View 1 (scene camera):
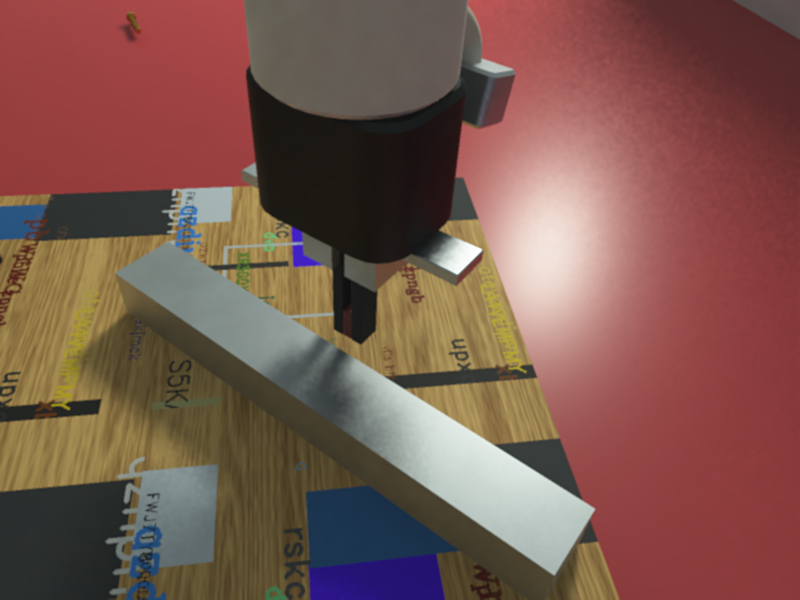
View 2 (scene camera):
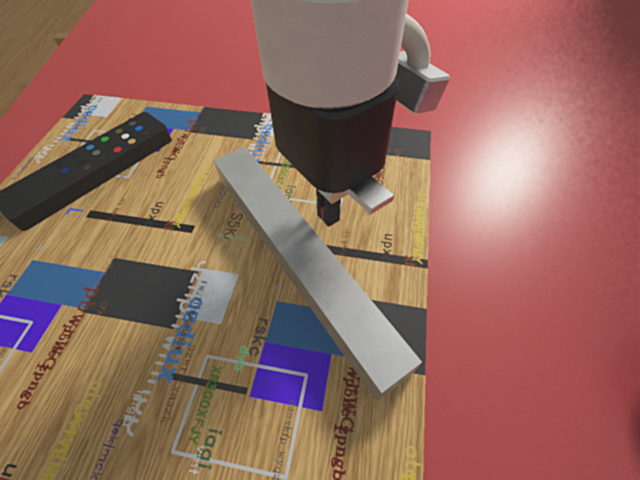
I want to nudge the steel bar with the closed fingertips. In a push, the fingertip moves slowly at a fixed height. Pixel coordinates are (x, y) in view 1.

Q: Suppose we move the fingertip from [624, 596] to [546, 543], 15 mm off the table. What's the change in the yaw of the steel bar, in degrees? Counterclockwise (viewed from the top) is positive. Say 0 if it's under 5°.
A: 0
